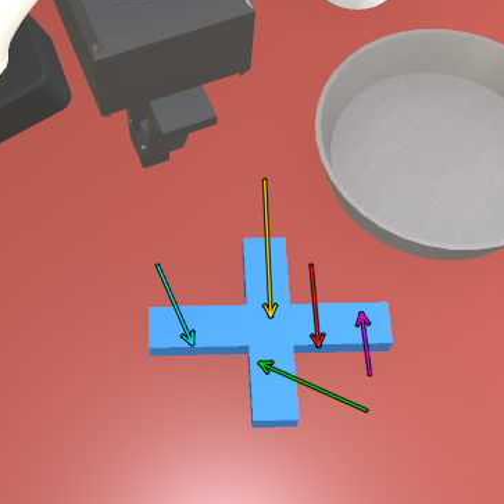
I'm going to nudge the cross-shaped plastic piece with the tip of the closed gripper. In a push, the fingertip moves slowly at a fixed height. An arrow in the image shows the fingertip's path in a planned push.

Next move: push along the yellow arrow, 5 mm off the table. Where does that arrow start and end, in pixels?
From [264, 179] to [270, 316]

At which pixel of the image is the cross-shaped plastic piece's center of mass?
[268, 329]

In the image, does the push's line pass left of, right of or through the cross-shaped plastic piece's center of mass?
Through it

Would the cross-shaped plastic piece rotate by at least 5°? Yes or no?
No
